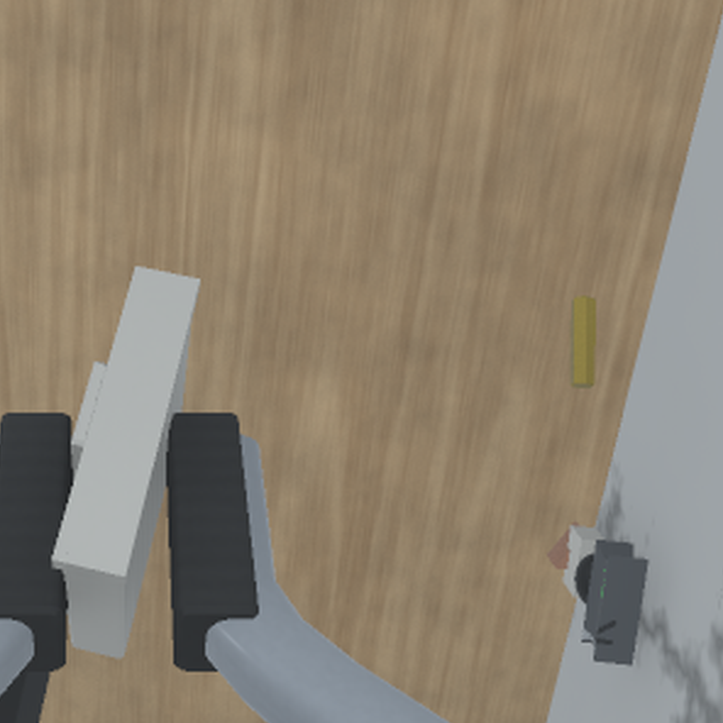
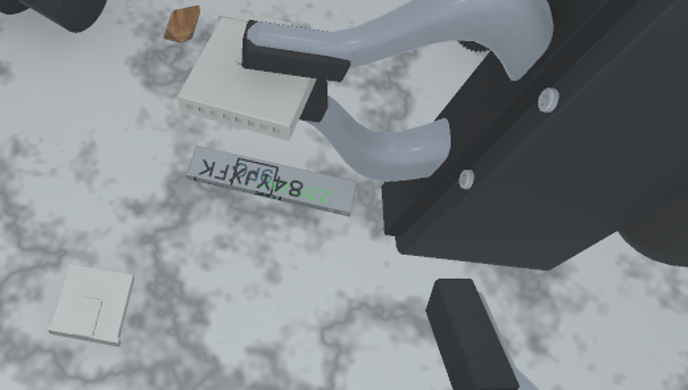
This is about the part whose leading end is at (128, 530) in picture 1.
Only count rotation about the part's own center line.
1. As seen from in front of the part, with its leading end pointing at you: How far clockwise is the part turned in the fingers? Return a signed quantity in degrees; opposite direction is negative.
-14
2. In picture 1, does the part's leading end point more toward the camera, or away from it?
Away
